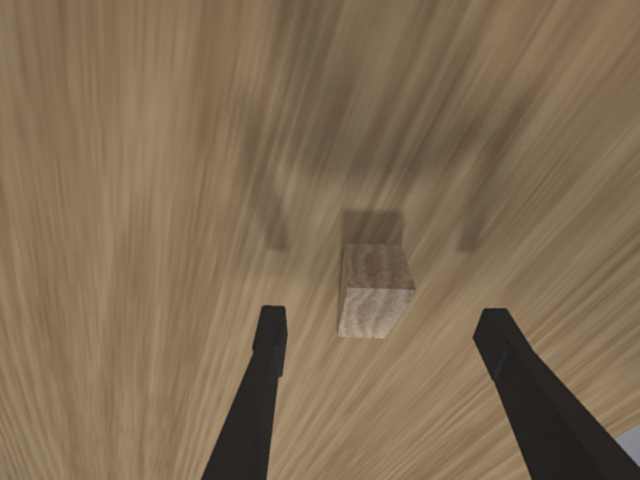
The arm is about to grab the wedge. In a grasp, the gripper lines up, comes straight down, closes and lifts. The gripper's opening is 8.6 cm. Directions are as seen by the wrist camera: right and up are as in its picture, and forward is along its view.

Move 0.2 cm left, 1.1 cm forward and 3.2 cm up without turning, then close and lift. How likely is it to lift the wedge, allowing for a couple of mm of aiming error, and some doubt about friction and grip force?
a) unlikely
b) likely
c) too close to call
b

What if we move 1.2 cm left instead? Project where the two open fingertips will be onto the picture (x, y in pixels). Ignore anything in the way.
(260, 321) and (450, 323)

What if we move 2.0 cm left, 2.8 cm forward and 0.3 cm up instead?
(255, 303) and (414, 305)

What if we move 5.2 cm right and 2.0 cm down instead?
(400, 365) and (592, 368)

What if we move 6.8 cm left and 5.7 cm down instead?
(137, 445) and (325, 449)

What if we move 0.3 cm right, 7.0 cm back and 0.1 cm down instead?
(269, 398) and (632, 405)

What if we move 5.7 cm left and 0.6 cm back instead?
(156, 324) and (353, 327)

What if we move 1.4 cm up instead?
(286, 289) and (476, 291)
